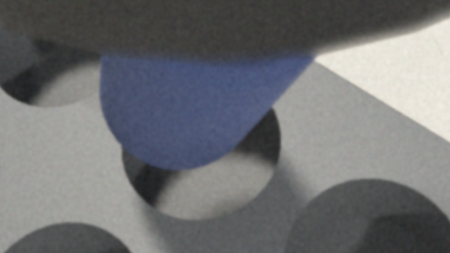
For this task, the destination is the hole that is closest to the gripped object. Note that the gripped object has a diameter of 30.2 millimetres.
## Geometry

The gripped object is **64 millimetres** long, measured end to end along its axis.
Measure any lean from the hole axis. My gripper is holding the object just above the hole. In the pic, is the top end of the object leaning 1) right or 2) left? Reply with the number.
1
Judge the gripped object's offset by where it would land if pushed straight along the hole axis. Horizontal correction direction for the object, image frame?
right
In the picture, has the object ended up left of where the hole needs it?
Yes
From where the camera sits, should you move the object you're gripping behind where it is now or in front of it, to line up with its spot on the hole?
In front
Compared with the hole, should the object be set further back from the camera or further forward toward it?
Further forward
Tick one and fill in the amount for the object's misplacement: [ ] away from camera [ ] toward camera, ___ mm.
Away from camera, 1.9 mm
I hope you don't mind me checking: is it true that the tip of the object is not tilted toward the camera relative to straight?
Yes
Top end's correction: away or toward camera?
away
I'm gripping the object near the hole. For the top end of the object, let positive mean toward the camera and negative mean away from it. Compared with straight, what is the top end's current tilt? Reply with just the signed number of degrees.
18
